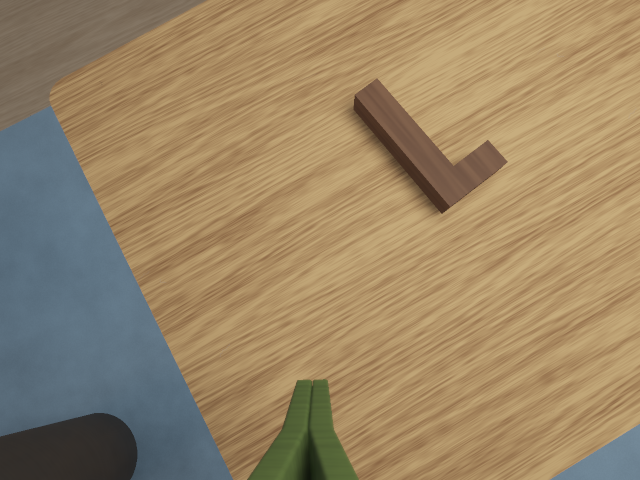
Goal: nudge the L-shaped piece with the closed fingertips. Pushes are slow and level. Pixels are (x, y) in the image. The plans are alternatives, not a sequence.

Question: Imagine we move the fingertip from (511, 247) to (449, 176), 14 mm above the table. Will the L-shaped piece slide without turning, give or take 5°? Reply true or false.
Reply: true

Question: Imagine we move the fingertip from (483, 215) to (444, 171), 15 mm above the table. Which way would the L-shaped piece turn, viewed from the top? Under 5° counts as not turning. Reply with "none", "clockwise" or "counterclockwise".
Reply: none

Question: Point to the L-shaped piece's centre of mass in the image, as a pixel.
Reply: (424, 151)
